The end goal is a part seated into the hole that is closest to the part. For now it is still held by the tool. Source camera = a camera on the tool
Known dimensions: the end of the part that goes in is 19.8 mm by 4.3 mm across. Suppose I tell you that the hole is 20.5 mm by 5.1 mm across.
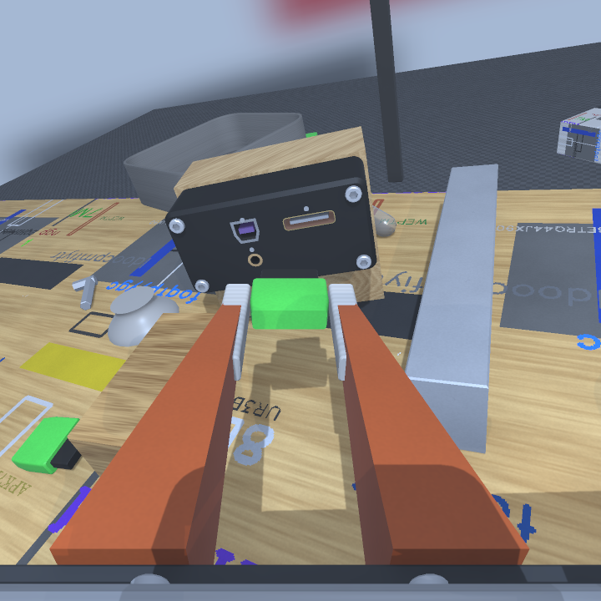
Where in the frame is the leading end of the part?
(289, 274)
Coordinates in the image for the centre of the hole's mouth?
(309, 220)
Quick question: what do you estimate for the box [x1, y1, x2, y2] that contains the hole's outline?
[283, 211, 334, 229]
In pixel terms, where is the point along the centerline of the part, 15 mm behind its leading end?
(289, 296)
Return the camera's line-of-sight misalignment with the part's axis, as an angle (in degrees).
28.3
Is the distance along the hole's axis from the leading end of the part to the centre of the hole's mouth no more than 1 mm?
No
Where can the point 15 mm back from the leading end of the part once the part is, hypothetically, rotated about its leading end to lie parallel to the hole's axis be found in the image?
(285, 299)
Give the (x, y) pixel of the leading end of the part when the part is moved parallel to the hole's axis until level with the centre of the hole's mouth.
(295, 231)
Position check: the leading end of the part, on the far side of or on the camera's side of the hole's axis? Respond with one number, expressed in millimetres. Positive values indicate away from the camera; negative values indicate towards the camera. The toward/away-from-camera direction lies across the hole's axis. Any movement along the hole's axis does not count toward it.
5.6
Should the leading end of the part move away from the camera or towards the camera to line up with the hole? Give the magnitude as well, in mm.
5.6 mm towards
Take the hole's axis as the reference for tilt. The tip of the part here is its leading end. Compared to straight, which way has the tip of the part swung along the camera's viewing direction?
Away from the camera
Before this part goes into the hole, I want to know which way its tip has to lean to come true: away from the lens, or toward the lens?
Toward the lens
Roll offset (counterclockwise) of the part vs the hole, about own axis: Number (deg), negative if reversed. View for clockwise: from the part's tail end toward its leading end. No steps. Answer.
-12.8
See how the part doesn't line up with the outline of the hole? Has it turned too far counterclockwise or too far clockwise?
clockwise
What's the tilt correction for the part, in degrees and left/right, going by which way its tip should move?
4.0° right
